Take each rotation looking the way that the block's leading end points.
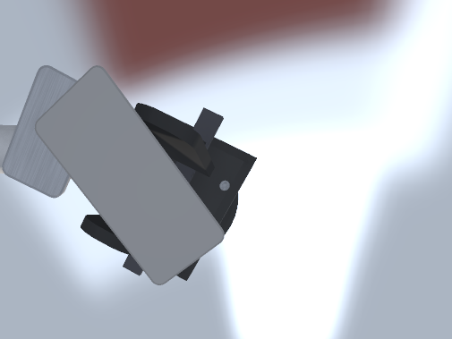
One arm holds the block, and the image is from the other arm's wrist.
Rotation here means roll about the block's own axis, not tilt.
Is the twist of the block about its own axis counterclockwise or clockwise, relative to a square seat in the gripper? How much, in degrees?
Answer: 25° counterclockwise
